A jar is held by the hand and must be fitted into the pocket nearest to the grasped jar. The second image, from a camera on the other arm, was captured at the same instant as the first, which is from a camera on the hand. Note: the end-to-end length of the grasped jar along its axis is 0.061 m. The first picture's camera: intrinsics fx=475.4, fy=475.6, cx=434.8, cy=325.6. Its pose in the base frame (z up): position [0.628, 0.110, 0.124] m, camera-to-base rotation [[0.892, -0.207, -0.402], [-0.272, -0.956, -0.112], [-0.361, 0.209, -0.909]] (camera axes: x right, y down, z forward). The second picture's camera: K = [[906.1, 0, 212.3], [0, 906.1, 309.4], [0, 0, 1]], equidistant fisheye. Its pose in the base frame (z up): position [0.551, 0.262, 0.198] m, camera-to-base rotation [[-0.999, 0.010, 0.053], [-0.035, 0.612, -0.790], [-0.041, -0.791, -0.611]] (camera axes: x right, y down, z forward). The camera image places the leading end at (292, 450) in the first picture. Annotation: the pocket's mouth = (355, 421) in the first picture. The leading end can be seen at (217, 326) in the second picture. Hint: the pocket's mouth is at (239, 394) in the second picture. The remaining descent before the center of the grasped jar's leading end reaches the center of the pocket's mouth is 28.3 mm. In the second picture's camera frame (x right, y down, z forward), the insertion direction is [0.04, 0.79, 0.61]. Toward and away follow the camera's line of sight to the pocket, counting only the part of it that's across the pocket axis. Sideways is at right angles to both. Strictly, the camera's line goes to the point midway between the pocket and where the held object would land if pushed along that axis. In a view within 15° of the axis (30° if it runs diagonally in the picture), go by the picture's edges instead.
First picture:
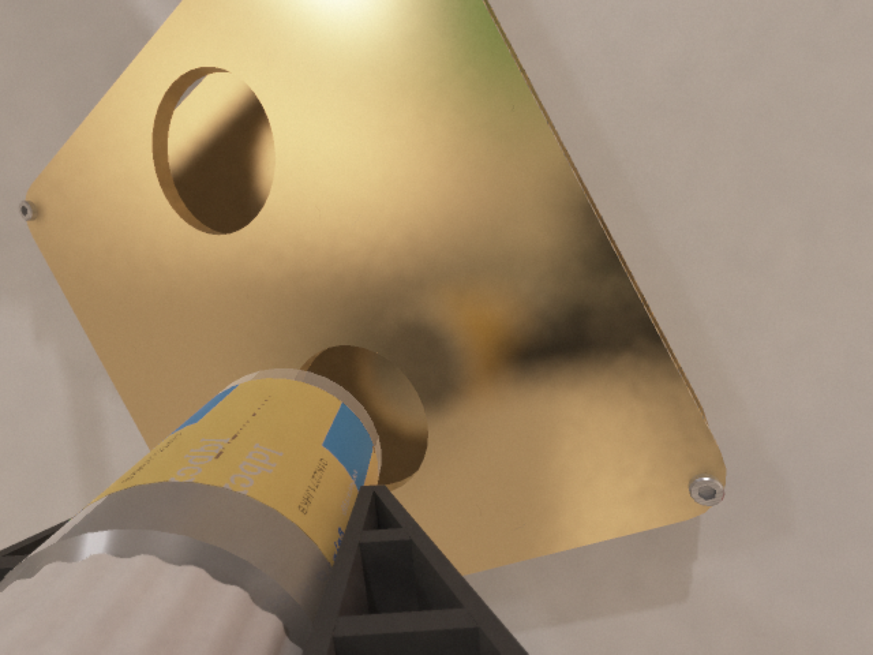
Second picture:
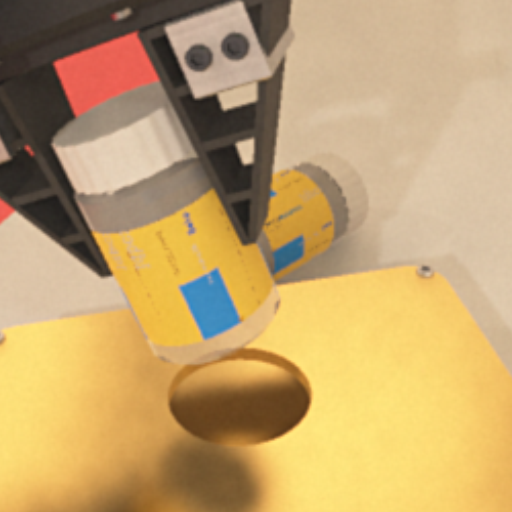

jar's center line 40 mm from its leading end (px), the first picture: (189, 625)
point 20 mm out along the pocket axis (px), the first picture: (307, 458)
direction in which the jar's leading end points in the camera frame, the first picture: [0.00, -0.24, 0.97]
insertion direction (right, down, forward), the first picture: [0.36, -0.21, 0.91]
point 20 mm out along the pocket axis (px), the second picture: (238, 338)
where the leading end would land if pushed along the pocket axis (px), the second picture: (221, 407)
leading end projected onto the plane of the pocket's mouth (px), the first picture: (364, 399)

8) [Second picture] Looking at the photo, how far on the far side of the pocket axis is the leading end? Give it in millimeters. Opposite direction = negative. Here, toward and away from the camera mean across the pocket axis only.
-5.1

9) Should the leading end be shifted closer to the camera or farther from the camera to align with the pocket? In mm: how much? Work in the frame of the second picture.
farther, 5.1 mm

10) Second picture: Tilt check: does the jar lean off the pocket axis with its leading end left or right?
right

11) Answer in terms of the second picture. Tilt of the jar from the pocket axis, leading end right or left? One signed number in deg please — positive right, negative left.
20

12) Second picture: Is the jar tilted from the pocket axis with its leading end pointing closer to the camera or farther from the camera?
closer

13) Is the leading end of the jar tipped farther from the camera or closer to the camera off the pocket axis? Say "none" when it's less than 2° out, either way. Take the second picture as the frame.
closer

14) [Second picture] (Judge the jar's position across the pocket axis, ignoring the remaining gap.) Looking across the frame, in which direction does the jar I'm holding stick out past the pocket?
To the left.

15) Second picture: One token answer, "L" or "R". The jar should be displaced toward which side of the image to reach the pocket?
R

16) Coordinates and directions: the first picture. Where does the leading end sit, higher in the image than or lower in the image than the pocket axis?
higher

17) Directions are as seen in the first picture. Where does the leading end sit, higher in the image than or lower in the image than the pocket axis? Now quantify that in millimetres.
higher, 3.1 mm

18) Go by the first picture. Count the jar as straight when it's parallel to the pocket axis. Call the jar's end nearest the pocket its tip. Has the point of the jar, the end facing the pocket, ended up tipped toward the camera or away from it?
Away from it

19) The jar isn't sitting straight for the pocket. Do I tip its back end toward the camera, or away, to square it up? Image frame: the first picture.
Away
